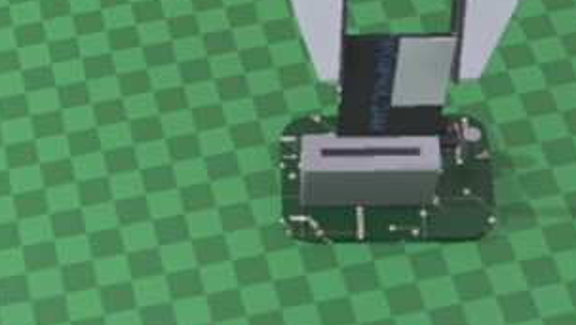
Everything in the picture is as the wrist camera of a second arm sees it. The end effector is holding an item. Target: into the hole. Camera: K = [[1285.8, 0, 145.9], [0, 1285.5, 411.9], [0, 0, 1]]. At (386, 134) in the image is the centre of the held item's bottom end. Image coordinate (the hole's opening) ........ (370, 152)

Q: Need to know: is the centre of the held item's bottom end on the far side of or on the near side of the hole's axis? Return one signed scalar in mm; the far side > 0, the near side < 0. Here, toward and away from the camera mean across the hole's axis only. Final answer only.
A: -3.4

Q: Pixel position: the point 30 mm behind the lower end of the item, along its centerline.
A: (399, 42)

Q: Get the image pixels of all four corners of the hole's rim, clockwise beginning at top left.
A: (320, 148), (420, 146), (421, 155), (320, 157)

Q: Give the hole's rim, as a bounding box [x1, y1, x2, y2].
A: [320, 146, 421, 157]

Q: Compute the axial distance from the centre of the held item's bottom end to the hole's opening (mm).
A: 10.9 mm

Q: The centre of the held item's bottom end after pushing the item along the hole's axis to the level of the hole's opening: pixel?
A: (382, 163)
